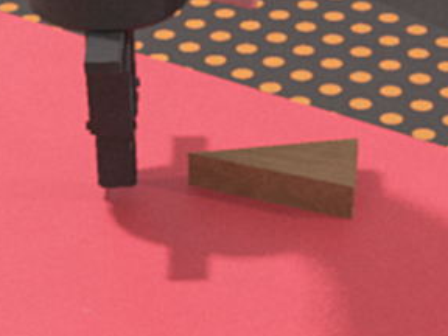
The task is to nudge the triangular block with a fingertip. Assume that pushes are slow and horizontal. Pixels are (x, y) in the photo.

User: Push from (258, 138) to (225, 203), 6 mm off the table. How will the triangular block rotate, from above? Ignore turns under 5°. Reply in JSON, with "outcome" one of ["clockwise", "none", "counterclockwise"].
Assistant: {"outcome": "counterclockwise"}
